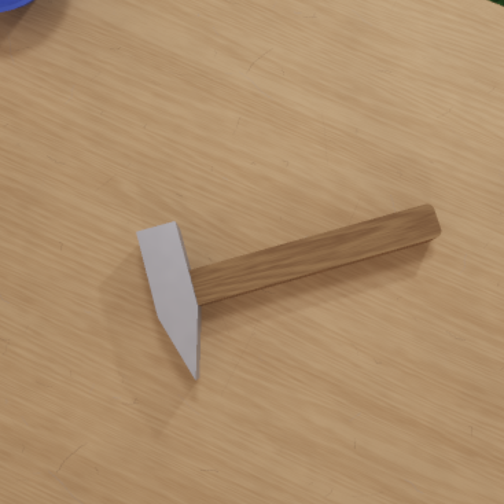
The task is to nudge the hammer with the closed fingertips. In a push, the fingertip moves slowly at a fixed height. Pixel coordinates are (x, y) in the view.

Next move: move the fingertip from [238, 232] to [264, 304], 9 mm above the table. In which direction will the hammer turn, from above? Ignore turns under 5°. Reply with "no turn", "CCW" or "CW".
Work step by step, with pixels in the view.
In the view, it goes mostly down.
The center of mass is at [188, 285].
The push's line passes right of the center of mass.
Pushing down, right of the center of mass, turns it clockwise.
Answer: CW
